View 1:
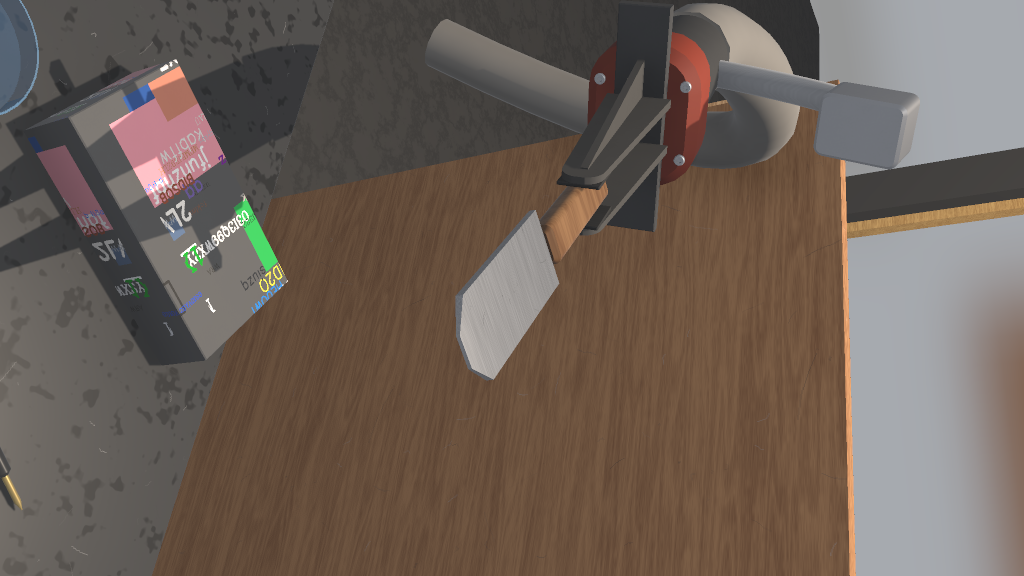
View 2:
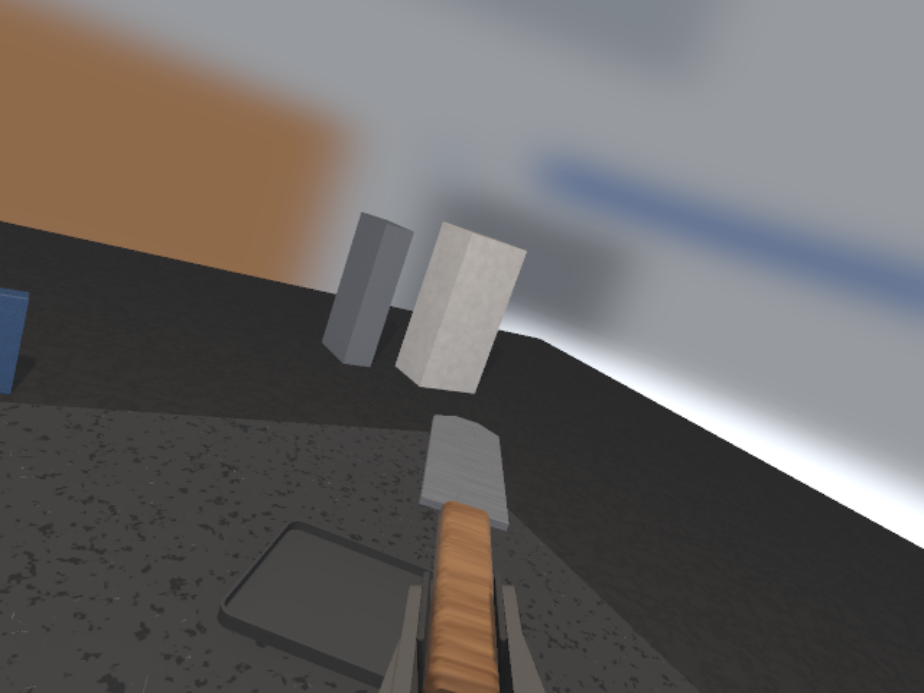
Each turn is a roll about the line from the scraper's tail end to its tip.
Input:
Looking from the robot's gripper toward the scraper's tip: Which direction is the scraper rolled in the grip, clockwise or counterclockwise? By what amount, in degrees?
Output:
19° clockwise

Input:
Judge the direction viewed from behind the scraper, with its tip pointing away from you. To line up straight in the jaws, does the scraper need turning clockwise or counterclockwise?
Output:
Counterclockwise

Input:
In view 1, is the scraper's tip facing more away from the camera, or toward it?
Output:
Toward

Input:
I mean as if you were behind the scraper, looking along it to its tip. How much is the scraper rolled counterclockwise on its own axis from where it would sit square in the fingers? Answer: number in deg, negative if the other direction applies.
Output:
-19
